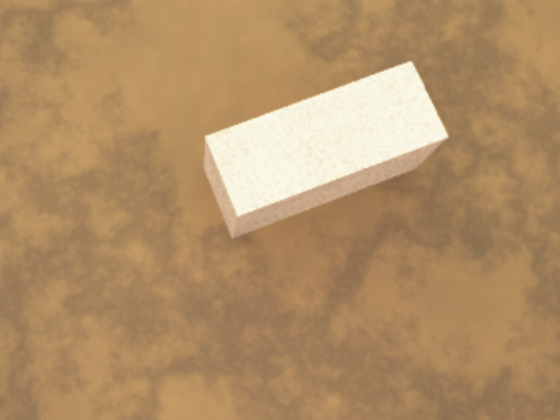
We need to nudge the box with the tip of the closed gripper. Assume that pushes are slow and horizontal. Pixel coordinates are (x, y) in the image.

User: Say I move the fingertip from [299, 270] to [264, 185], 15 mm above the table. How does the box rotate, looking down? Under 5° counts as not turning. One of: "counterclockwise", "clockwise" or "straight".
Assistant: clockwise
